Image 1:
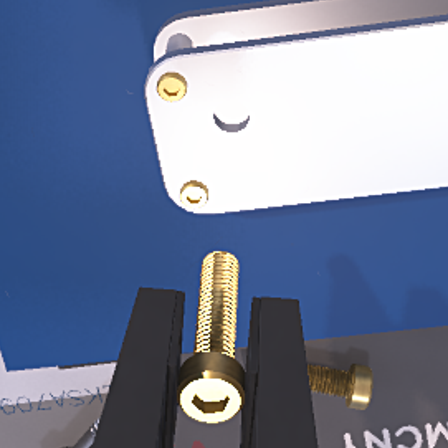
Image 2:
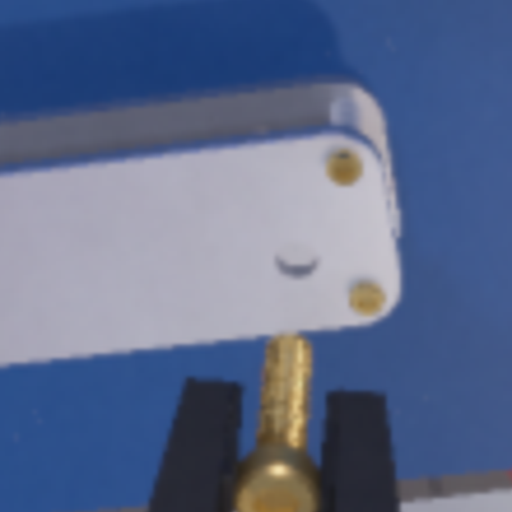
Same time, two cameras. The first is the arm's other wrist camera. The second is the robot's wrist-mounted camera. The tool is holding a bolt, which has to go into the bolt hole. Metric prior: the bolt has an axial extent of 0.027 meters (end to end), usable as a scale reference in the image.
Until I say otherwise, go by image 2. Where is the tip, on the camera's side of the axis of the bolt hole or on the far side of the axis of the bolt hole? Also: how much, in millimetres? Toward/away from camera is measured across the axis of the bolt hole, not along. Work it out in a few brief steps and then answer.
Image 2: tip at [289, 350], bolt hole at [296, 259]
Image 1: tip at [220, 264], bolt hole at [231, 116]
Let g be the gap along the axis, d the offset away from image 2's camera, and s the offset to the right in image 2
s ≈ -0.1 mm
In image 2 it looks 11.2 mm out along the axis: 0.57 g + 0.82 d = 11.2
In image 1 it looks 23.1 mm out along the axis: 0.51 g - 0.86 d = 23.1
Solving: g = 31.5 mm, d = -8.2 mm
=> Camera's side, 8.2 mm
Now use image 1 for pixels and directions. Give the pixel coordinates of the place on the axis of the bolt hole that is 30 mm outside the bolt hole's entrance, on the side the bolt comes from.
[223, 215]
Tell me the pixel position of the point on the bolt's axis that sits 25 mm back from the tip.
[211, 388]
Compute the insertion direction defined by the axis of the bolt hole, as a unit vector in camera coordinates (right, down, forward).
[0.03, -0.38, 0.92]
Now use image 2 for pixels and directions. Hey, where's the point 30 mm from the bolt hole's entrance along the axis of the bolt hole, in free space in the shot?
[286, 395]
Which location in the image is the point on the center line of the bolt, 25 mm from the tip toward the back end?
[277, 491]
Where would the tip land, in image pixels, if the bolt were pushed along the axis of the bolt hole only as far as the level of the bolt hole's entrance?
[299, 212]
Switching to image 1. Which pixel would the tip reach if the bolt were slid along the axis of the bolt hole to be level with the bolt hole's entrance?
[229, 155]
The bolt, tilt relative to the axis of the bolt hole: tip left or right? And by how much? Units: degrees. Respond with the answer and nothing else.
0°
